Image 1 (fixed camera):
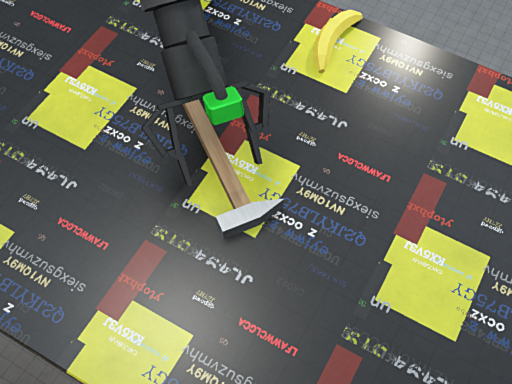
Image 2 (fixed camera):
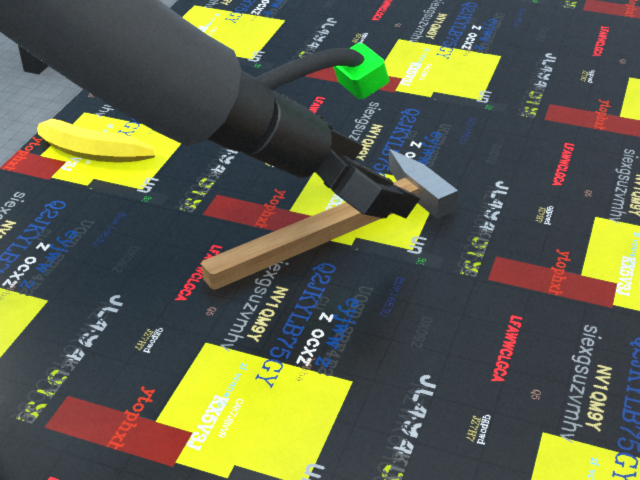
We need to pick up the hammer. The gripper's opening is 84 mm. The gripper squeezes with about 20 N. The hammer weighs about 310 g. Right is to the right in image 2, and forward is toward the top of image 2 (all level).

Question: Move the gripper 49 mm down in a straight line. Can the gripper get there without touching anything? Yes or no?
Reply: No
